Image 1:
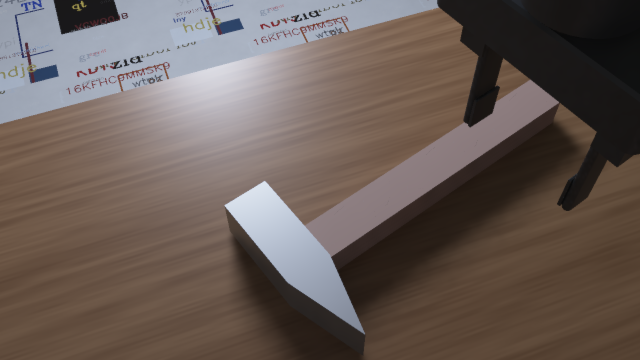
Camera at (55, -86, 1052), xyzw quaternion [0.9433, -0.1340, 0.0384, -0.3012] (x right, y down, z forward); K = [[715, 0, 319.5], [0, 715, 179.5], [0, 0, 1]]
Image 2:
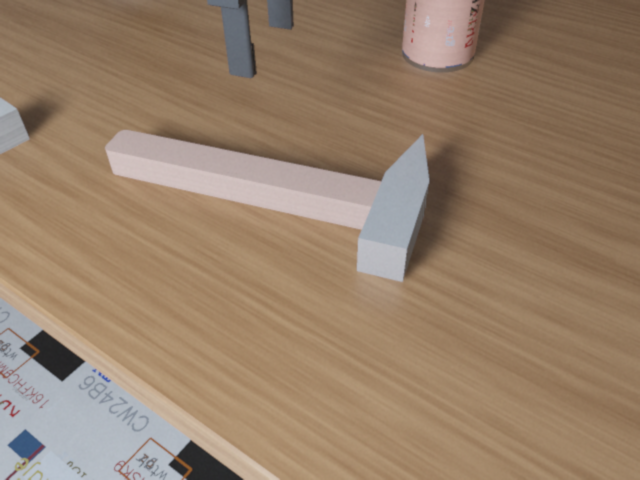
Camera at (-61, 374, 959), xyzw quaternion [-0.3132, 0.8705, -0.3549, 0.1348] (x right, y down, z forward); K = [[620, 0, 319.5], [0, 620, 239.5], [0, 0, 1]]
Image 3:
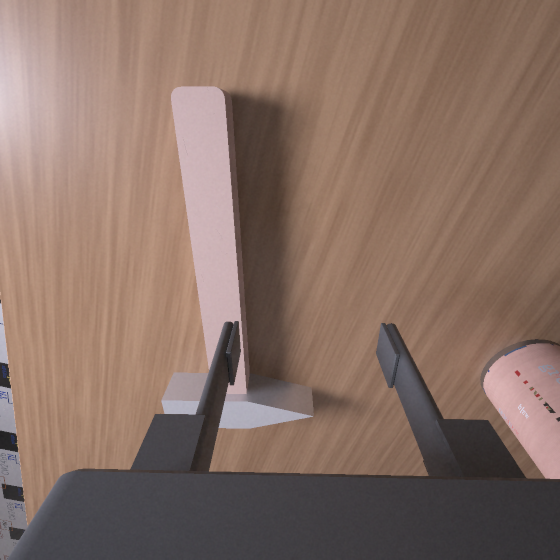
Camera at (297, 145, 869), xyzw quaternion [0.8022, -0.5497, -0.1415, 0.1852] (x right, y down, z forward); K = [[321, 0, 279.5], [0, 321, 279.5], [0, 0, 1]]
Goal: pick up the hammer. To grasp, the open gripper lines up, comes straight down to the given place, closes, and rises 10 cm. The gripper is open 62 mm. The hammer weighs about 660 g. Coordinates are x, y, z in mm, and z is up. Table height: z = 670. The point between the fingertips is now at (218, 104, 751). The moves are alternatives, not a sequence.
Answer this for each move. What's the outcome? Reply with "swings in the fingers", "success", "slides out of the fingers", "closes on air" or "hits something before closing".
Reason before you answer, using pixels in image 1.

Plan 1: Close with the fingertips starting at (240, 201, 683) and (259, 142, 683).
Open fingertips: (468, 101) and (531, 161)
Their height above the table: 13 mm
Way in: clear.
The fingers overlap it by 9 mm from their tips.
Width at the pads: 26 mm
Once gripped, the pads press on it head-on.
Weight: about 660 g
Center of mass: (307, 248), 155 mm horizontally from the middle of where it's gripped
That's more twist than the pads can resist.
Answer: swings in the fingers

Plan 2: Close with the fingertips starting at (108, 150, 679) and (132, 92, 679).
Open fingertips: (302, 210) and (367, 280)
Their height above the table: 9 mm
Way in: clear.
The fingers overlap it by 13 mm from their tips.
Width at the pads: 26 mm
Once gripped, the pads press on it head-on.
Weight: about 660 g
Center of mass: (307, 248), 16 mm horizontally from the middle of where it's gripped
The pads can hold that.
Answer: success
